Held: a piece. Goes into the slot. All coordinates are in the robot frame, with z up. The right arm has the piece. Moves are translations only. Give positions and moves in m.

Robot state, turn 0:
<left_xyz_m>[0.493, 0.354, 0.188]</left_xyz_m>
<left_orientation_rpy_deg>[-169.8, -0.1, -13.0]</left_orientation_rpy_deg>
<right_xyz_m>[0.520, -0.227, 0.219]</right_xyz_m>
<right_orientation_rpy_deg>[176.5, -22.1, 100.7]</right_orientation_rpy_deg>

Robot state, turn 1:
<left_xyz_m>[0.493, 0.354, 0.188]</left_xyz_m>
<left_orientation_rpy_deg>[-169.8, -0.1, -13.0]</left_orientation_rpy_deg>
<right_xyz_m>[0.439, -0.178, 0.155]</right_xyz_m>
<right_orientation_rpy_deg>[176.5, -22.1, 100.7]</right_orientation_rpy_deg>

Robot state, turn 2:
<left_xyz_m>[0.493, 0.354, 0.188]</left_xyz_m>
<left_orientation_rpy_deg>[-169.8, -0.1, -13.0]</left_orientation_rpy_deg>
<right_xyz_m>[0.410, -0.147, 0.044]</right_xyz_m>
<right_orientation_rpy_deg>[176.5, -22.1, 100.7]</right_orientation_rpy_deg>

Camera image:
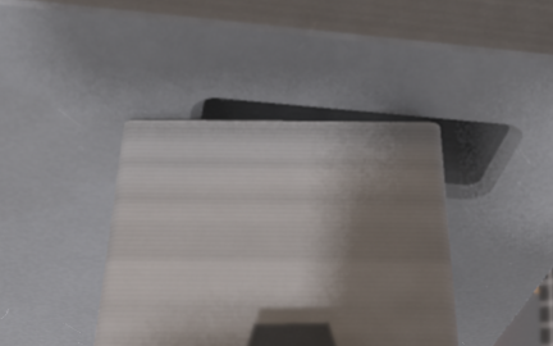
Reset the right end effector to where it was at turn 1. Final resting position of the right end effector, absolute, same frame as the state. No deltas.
[0.439, -0.178, 0.155]
